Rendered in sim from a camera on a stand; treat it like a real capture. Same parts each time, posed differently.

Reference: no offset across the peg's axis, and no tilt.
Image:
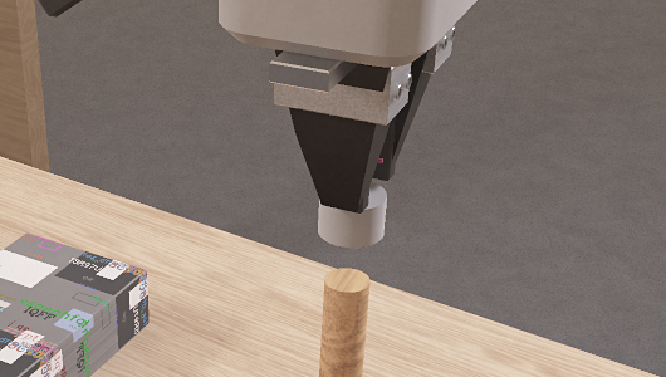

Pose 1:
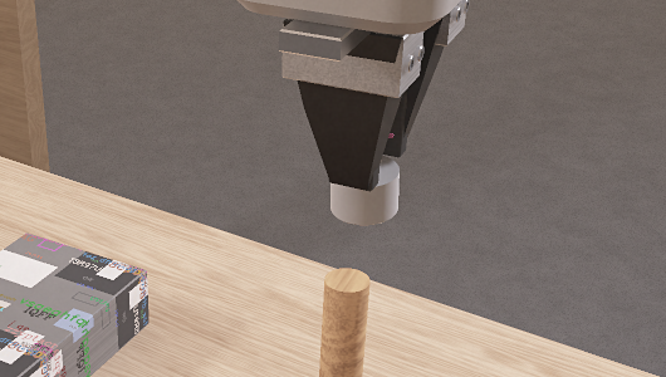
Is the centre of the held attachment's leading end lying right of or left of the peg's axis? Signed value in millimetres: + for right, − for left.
+3.7

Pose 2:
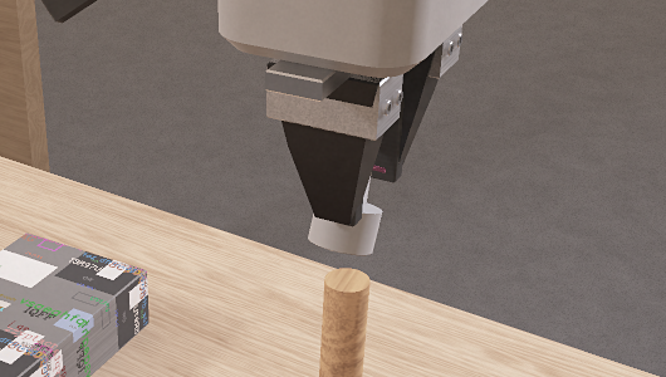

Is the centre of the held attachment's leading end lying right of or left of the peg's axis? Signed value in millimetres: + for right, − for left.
-3.1

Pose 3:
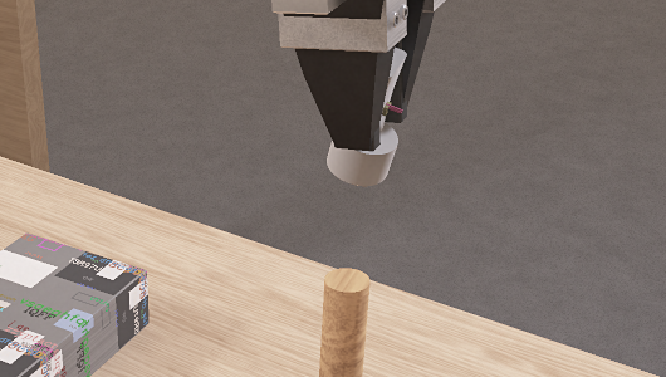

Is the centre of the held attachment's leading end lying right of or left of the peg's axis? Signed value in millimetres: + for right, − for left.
+0.6

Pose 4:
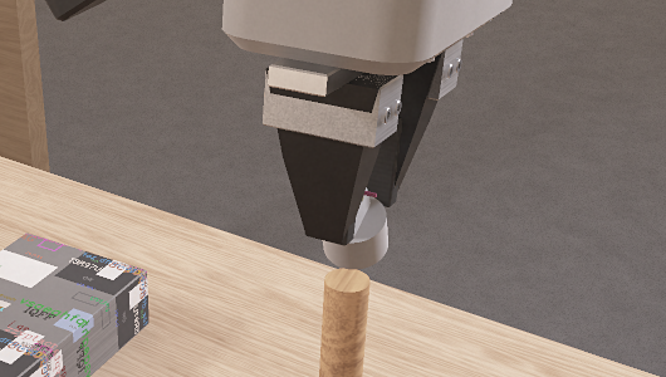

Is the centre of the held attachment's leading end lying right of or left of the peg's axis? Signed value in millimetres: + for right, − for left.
+2.0

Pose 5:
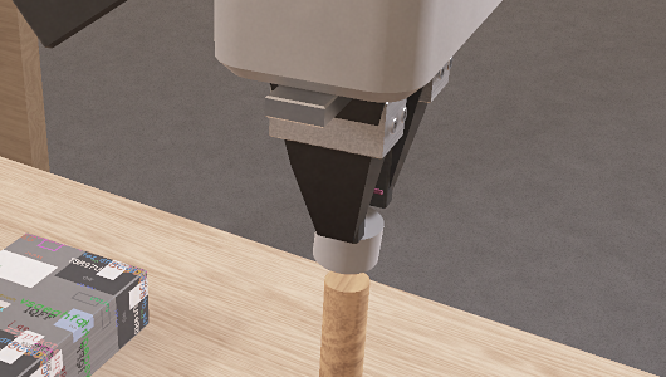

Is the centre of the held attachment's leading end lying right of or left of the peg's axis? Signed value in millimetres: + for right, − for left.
-1.2

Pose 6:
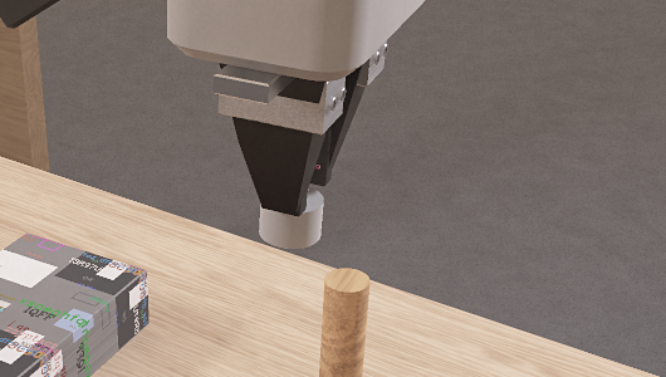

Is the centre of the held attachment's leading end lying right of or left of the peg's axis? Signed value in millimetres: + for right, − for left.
-20.0

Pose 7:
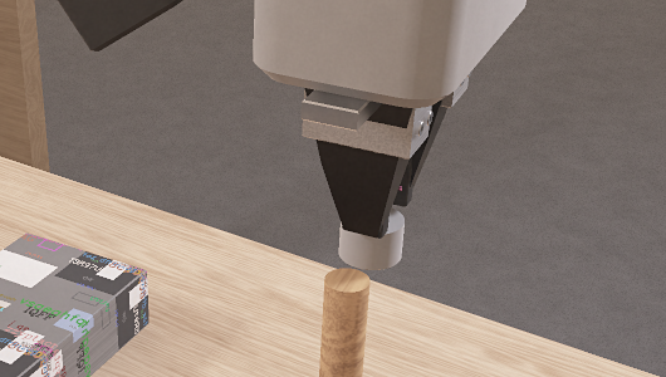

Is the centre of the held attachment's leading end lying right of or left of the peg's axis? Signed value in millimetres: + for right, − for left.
+6.8
